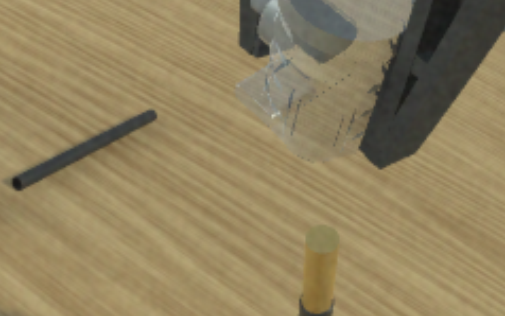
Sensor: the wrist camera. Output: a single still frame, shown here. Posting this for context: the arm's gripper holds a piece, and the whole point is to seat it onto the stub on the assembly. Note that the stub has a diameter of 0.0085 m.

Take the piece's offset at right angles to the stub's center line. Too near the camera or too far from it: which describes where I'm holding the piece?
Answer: Too near the camera.
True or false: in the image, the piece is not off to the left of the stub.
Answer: False
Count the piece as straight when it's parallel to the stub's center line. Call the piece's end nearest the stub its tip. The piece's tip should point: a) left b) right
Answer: b
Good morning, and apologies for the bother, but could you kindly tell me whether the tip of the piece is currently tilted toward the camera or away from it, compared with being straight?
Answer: Away
